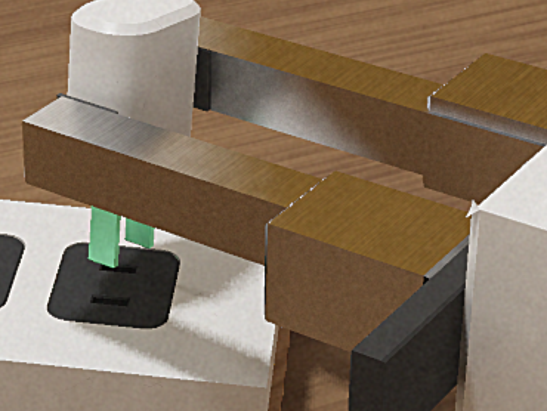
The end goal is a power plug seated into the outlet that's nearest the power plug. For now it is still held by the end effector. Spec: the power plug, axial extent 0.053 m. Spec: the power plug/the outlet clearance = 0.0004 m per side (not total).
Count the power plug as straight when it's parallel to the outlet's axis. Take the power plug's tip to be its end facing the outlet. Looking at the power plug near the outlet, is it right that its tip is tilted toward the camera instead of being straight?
Yes
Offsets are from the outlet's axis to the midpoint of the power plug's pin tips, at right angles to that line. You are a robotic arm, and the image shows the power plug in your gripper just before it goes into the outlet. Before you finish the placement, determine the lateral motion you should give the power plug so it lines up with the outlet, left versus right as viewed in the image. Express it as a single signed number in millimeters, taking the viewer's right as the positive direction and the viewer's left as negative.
-1.1 mm
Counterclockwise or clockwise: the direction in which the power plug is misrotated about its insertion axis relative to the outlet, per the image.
clockwise
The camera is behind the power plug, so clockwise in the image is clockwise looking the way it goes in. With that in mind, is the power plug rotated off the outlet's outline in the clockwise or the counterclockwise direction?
It's rotated off in the clockwise direction.
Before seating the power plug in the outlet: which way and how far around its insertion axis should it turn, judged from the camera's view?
counterclockwise 28°
